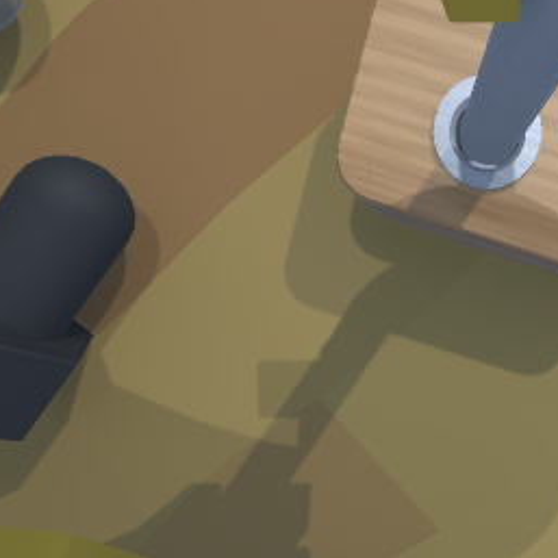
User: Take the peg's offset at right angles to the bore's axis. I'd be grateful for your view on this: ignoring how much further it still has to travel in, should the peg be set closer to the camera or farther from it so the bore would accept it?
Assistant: farther

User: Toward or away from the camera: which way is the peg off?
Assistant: Toward the camera

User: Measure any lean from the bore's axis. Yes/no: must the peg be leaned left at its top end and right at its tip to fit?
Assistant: yes

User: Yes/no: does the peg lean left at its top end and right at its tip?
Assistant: no
